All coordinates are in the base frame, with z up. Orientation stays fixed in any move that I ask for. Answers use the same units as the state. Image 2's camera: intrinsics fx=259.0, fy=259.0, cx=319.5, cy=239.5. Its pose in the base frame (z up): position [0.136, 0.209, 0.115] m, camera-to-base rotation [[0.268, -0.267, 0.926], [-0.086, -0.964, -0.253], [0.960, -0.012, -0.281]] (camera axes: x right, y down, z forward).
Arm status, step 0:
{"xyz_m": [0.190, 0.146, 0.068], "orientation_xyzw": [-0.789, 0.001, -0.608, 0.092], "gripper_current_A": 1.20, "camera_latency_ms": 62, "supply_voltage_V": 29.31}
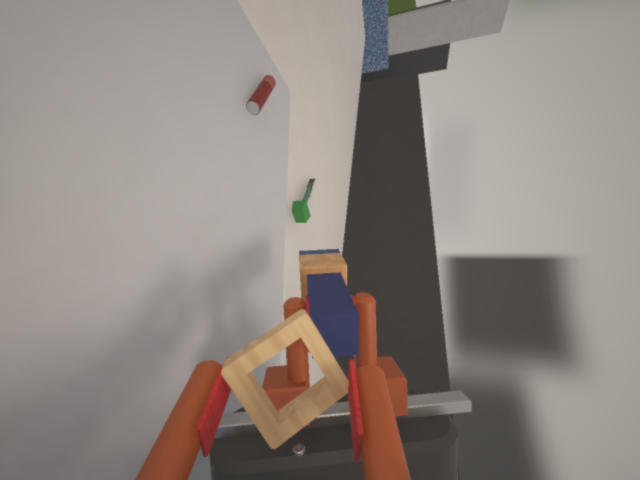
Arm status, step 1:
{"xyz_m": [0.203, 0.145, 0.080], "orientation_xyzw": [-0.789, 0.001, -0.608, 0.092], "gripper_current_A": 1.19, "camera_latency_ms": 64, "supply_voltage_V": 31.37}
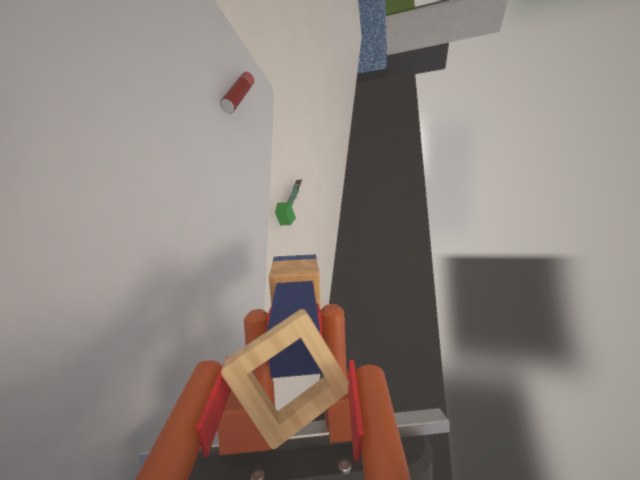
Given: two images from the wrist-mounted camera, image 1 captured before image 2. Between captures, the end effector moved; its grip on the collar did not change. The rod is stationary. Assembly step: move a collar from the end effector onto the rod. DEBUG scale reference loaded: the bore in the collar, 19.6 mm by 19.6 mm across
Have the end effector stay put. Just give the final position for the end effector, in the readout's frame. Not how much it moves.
[0.203, 0.145, 0.080]
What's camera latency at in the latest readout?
64 ms
